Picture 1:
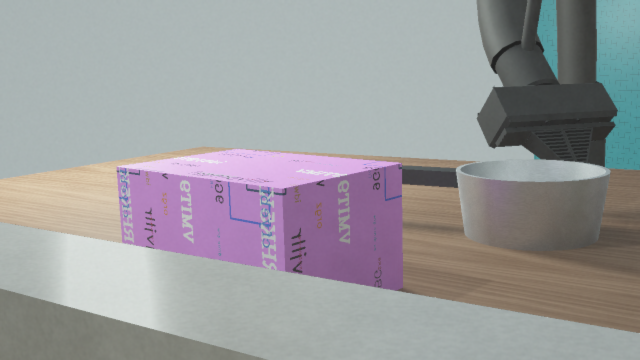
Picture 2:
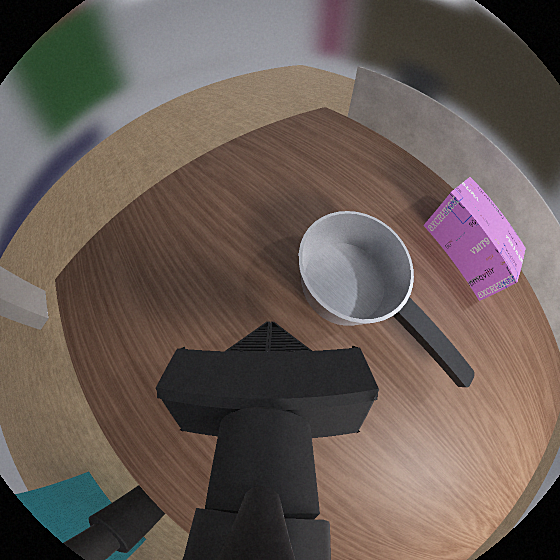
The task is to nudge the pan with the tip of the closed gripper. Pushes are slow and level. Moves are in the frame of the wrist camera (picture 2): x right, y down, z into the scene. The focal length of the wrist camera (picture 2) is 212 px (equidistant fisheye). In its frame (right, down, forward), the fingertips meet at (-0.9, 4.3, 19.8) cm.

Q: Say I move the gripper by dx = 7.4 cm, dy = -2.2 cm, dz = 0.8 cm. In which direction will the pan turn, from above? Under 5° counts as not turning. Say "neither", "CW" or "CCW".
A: CCW
